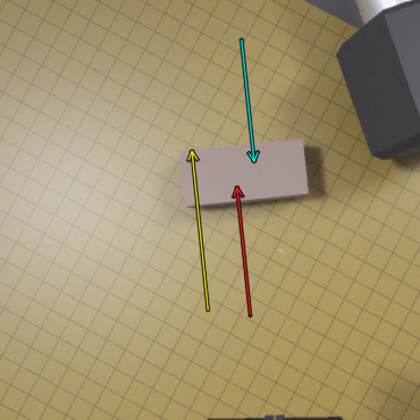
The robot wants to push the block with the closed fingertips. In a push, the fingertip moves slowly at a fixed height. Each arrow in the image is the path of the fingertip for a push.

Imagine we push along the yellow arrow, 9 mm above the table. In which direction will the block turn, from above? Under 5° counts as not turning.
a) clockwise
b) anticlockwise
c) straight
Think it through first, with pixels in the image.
The push goes from (208, 310) to (191, 151).
In the image, it goes mostly up.
The center of mass is at (245, 174).
The push's line passes left of the center of mass.
Pushing up, left of the center of mass, turns it clockwise.
Answer: a
